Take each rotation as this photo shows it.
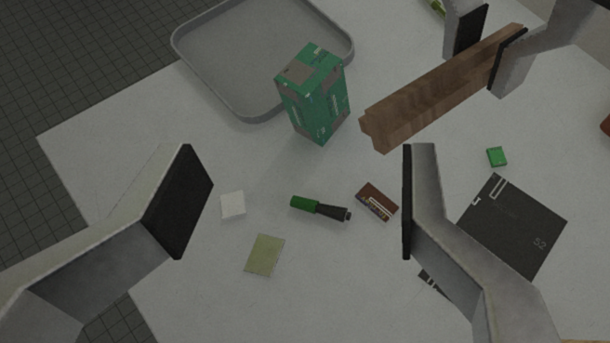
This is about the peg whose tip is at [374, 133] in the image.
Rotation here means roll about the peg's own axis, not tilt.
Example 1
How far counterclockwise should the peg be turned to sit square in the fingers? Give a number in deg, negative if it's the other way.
-19
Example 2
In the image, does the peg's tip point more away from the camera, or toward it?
toward
